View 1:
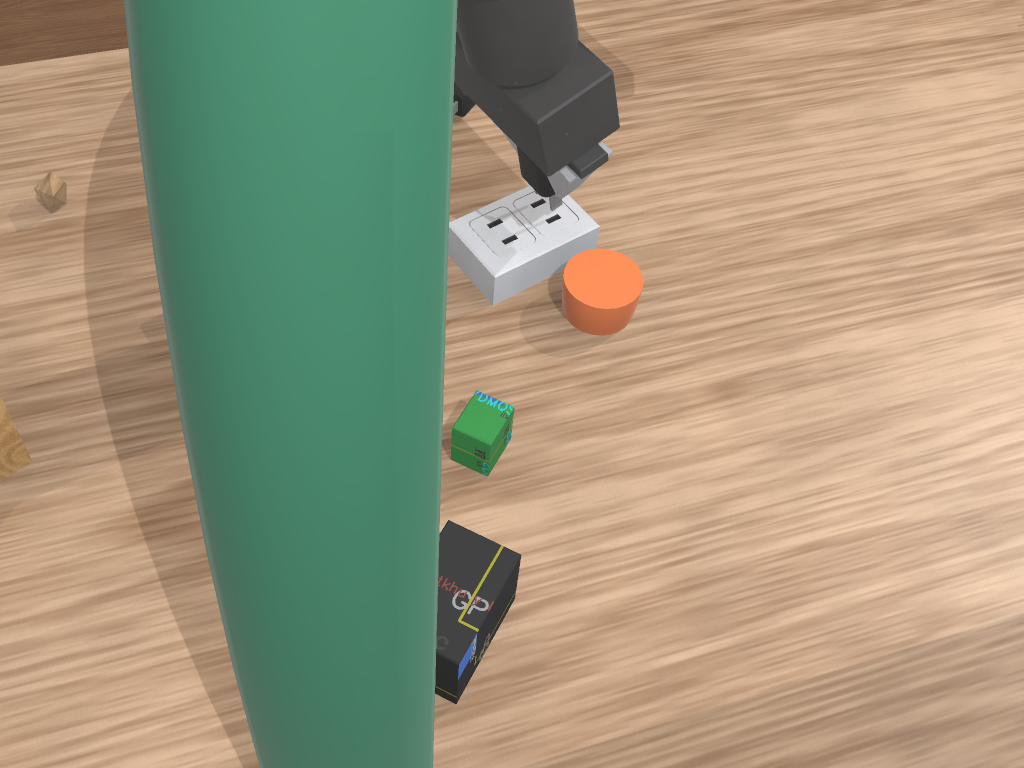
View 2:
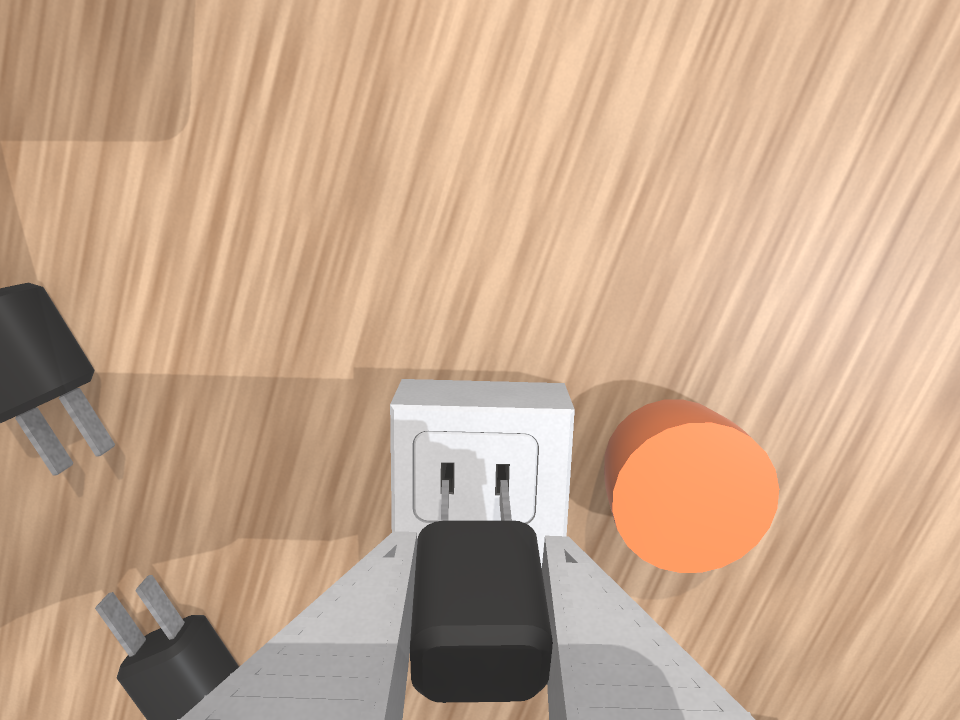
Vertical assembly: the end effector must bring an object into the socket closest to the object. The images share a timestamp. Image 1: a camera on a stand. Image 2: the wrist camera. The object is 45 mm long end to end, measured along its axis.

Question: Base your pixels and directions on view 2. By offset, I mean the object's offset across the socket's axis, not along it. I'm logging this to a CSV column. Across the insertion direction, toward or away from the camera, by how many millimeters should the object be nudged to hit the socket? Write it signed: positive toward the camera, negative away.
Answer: -1
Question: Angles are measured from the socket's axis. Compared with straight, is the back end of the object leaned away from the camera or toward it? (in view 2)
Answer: Away from the camera
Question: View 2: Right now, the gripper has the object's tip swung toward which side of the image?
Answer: Left
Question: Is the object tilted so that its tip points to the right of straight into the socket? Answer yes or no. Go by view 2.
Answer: no
